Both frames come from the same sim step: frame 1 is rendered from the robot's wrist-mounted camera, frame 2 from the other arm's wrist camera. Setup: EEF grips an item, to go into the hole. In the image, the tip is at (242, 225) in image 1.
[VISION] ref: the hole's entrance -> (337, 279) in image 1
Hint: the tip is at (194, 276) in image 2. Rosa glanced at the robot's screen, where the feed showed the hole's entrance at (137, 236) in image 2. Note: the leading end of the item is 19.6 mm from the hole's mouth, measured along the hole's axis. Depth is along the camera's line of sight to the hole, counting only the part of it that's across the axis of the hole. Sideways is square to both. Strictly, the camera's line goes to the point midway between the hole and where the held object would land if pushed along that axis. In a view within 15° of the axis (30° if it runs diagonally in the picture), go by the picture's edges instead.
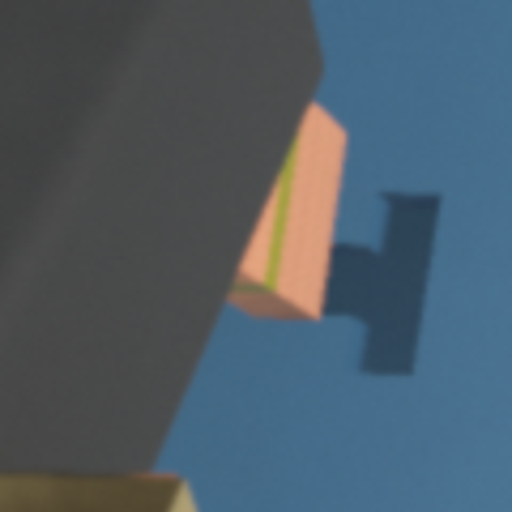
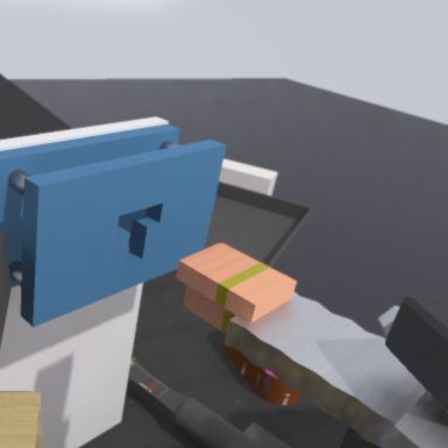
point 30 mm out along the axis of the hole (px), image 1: (218, 194)
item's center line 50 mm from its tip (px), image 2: (422, 412)
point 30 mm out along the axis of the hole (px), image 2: (232, 292)
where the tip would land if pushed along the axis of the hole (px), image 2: (136, 242)
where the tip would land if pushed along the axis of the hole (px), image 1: (318, 278)
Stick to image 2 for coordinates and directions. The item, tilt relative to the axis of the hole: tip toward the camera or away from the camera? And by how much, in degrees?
0°
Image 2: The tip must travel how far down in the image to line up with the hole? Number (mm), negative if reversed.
-1.4
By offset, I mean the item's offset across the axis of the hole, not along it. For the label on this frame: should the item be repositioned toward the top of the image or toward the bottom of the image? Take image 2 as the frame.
Top
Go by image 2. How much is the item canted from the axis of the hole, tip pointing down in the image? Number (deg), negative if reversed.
0
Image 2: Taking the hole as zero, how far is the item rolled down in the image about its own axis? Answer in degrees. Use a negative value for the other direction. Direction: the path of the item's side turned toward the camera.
2
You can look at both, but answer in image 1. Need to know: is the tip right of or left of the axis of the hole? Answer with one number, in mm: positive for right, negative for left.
-1.7
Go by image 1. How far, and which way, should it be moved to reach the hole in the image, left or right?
1.7 mm right
